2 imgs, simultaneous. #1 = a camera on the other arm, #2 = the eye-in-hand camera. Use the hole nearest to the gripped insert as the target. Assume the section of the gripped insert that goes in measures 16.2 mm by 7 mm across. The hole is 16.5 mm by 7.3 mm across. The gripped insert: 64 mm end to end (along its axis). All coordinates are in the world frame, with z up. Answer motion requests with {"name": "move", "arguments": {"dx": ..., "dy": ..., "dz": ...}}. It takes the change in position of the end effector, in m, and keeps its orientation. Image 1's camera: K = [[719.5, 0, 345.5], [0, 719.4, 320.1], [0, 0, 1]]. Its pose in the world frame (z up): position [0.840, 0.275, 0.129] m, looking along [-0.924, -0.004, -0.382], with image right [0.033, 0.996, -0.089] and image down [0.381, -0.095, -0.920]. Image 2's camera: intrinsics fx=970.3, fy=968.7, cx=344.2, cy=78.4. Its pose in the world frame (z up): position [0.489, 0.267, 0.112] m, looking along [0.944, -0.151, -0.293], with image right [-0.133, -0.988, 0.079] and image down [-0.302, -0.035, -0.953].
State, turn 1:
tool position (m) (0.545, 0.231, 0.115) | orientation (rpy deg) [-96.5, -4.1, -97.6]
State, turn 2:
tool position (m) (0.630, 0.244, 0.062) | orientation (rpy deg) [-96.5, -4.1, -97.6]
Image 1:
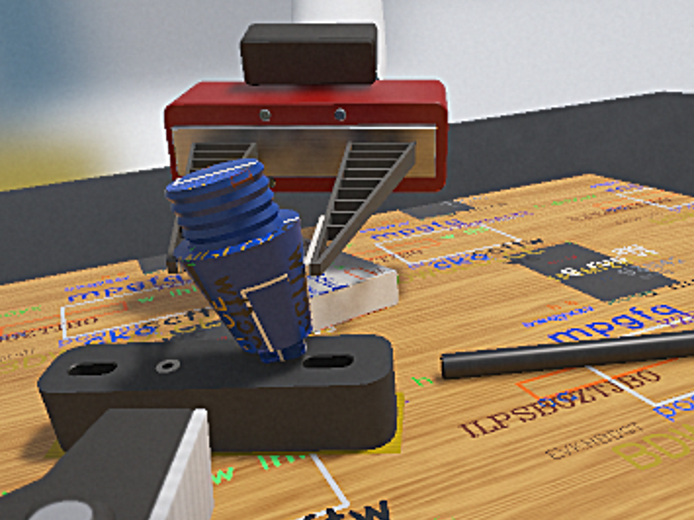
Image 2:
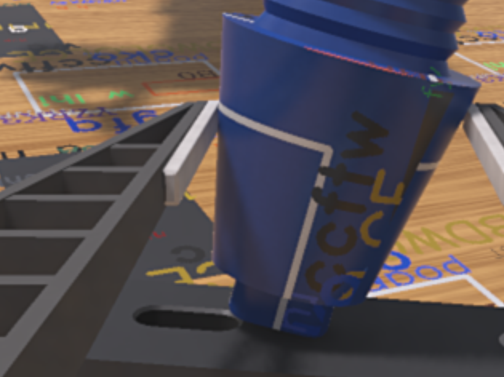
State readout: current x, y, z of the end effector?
(0.630, 0.244, 0.062)
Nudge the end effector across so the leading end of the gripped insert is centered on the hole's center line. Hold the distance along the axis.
{"name": "move", "arguments": {"dx": 0.004, "dy": 0.014, "dz": 0.000}}
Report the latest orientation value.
[-96.5, -4.1, -97.6]
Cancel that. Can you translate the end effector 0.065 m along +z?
{"name": "move", "arguments": {"dx": 0.000, "dy": 0.000, "dz": 0.065}}
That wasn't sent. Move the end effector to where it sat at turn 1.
{"name": "move", "arguments": {"dx": -0.085, "dy": -0.013, "dz": 0.053}}
